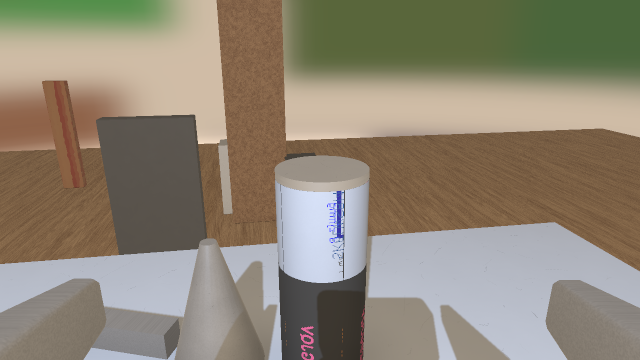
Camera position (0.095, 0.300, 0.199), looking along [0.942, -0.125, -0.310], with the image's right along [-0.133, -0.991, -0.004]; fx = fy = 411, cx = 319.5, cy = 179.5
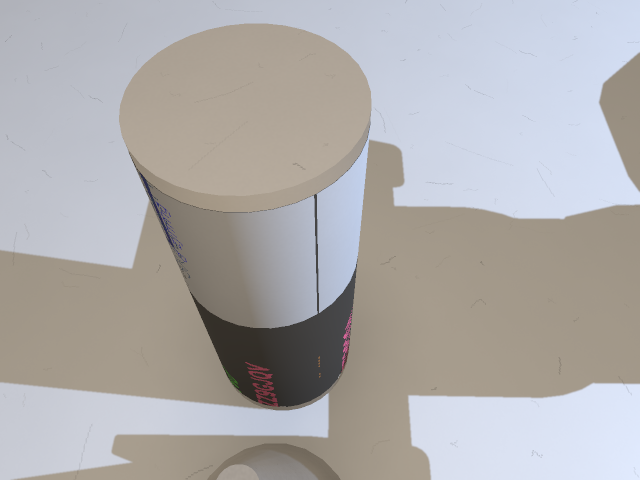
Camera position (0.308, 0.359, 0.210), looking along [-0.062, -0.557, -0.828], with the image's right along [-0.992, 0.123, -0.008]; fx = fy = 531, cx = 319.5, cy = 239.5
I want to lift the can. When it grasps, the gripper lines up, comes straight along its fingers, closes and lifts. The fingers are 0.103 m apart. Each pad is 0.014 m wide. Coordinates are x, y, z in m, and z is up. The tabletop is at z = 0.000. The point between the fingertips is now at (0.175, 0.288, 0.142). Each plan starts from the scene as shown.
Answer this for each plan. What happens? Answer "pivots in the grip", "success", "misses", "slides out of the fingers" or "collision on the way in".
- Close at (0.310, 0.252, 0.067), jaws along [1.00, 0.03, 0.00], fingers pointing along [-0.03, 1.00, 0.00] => slides out of the fingers
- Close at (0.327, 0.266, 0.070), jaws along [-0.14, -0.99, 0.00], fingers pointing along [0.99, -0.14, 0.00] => collision on the way in
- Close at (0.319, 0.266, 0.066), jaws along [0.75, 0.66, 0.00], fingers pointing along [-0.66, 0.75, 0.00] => success
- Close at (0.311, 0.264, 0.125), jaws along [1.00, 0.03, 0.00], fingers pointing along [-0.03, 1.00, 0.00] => success
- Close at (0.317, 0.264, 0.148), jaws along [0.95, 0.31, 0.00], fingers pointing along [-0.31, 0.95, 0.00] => misses
